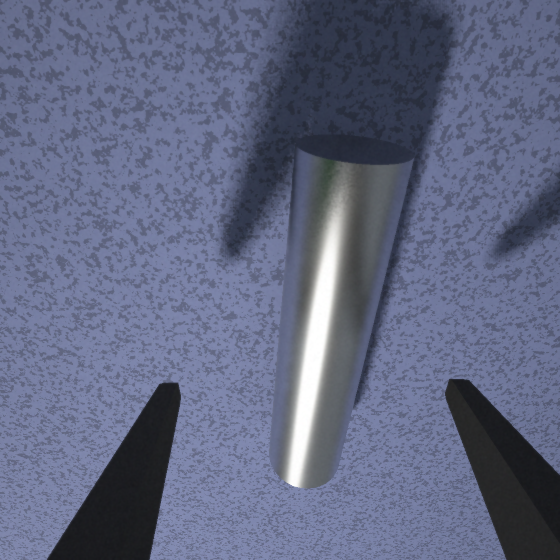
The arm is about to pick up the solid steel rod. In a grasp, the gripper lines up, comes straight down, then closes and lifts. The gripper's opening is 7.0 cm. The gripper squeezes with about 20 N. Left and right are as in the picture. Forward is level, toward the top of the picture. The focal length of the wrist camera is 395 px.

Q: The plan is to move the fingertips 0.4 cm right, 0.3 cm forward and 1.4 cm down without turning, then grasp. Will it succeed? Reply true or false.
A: true

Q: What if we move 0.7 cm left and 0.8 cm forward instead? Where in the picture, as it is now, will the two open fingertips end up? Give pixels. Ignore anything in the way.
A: (145, 367) and (425, 364)
